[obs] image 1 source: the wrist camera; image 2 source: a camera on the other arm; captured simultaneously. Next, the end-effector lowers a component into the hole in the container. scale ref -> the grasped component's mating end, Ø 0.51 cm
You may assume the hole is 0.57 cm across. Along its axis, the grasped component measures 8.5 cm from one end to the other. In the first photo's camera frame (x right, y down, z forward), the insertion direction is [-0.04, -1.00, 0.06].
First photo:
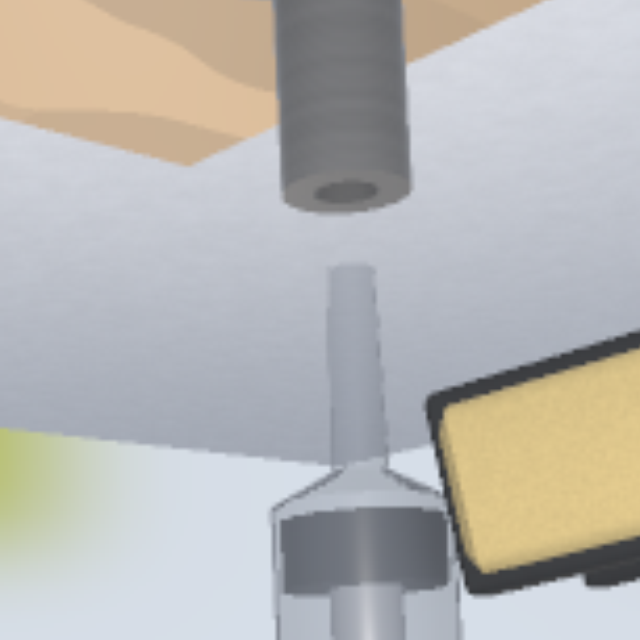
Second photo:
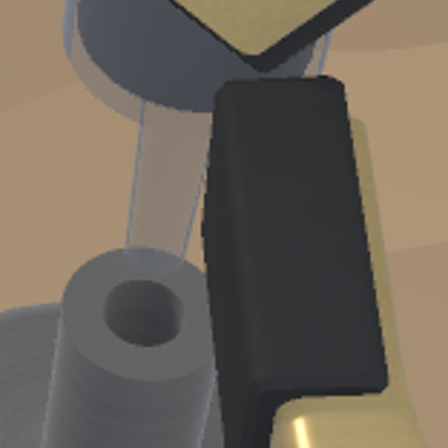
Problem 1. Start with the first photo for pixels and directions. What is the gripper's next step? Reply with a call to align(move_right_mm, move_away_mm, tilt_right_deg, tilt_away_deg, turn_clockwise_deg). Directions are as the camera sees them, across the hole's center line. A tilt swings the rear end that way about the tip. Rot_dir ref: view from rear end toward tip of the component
align(0.0, 0.0, 0, 0, 0)
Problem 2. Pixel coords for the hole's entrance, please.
[346, 192]
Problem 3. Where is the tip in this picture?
[350, 270]
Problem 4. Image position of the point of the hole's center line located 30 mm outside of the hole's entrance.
[363, 529]
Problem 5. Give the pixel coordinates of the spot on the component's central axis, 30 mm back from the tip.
[367, 609]
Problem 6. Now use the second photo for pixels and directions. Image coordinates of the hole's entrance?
[143, 312]
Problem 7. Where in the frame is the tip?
[155, 250]
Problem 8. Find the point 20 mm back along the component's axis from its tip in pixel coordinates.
[191, 47]
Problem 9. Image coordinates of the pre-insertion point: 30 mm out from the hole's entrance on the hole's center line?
[197, 13]
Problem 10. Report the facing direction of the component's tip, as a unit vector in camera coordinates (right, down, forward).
[0.00, 0.67, 0.74]
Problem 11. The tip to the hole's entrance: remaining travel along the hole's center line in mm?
7 mm
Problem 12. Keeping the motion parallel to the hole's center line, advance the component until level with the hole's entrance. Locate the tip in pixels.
[143, 312]
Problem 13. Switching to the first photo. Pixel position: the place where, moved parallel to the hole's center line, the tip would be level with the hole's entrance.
[346, 192]
